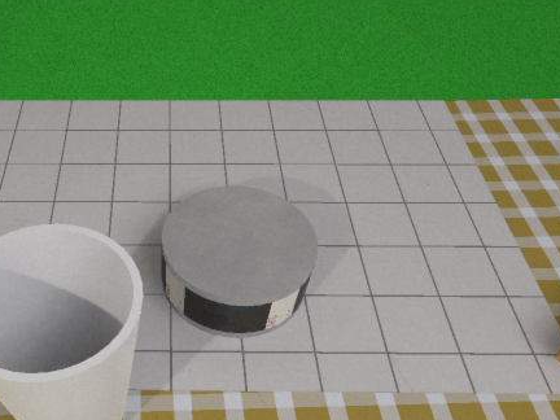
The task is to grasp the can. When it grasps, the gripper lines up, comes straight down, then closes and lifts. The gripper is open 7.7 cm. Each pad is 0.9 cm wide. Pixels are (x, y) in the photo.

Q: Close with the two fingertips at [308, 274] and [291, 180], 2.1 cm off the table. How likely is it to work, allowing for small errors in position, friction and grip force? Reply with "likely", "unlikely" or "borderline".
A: unlikely
